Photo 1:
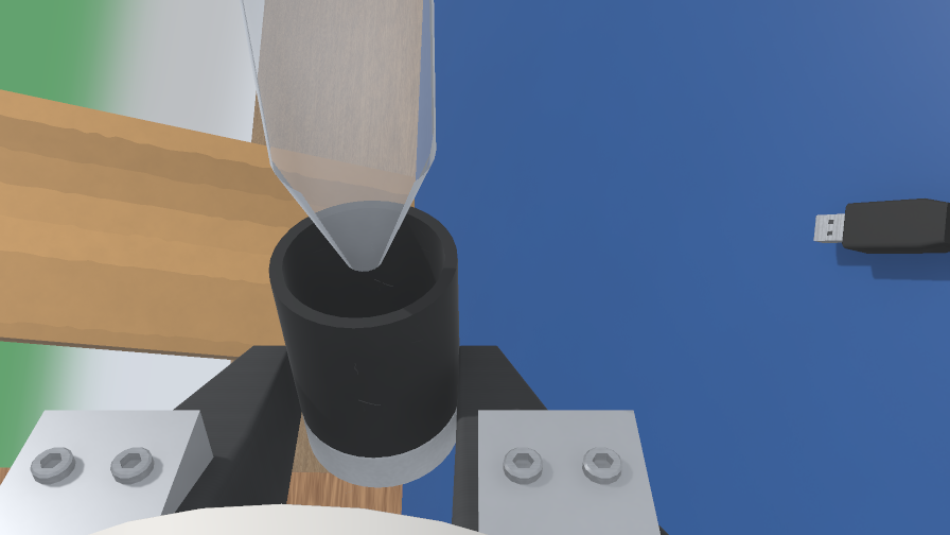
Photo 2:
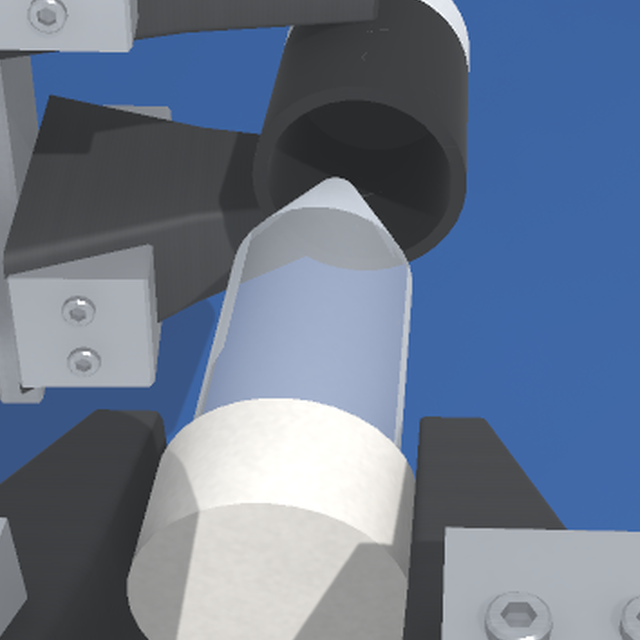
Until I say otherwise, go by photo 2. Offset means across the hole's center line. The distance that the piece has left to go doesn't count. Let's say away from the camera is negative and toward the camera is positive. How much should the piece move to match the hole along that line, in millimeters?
+0.8 mm
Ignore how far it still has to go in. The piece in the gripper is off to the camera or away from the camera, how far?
Away from the camera, 0.8 mm.
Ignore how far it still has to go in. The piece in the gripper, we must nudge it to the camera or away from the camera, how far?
To the camera, 0.8 mm.
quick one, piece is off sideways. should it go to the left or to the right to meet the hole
to the right
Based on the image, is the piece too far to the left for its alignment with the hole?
Yes
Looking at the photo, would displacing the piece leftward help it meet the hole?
No
